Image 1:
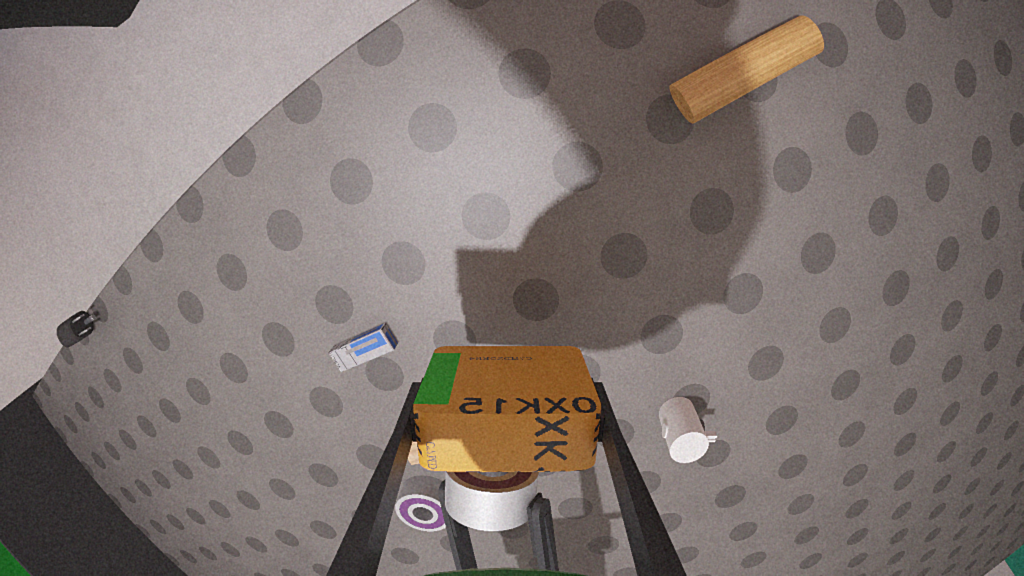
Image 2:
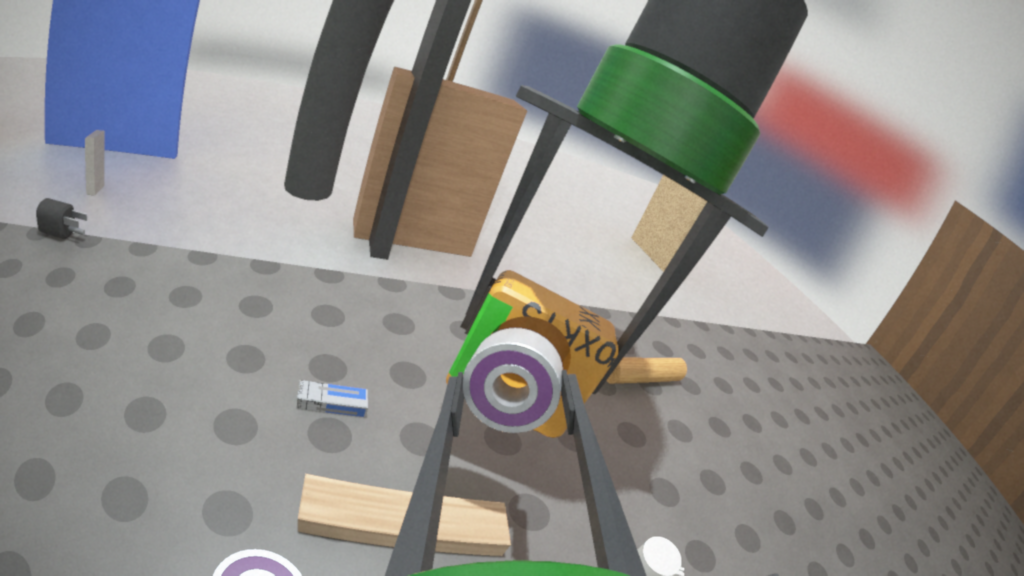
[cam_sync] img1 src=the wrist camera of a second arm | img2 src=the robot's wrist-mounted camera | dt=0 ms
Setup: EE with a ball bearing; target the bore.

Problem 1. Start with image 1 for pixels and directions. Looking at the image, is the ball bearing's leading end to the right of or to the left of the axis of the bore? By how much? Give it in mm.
left, 2.9 mm
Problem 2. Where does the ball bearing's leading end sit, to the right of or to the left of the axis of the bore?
left
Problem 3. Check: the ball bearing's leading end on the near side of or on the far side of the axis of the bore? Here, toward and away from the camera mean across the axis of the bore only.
far side
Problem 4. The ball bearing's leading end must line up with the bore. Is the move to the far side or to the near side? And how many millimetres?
near side, 1.3 mm
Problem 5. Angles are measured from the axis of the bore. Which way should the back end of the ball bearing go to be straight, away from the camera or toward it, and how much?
Away from the camera, 6 degrees.
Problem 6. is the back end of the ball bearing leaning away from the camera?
no
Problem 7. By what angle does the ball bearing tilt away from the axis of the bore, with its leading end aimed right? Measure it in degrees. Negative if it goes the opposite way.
4
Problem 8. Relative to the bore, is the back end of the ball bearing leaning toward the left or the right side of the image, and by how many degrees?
Toward the left side, 4 degrees
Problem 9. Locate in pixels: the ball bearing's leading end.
(492, 467)
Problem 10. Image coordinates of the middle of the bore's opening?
(498, 438)
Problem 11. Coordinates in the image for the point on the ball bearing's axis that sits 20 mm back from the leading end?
(490, 503)
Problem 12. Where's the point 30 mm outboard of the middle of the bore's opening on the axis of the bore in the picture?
(499, 491)
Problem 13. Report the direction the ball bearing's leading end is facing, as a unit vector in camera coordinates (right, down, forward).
[0.06, -0.99, -0.15]
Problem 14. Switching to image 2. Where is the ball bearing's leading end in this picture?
(517, 371)
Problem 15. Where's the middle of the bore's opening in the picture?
(527, 356)
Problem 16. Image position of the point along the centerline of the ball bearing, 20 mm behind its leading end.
(510, 389)
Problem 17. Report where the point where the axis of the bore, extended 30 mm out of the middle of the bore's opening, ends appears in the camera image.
(520, 386)
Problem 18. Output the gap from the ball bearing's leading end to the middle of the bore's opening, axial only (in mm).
16.9 mm
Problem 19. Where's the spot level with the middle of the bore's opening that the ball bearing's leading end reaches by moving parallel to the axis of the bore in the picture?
(521, 355)
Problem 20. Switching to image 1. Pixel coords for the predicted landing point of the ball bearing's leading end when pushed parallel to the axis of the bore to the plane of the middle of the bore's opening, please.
(491, 437)
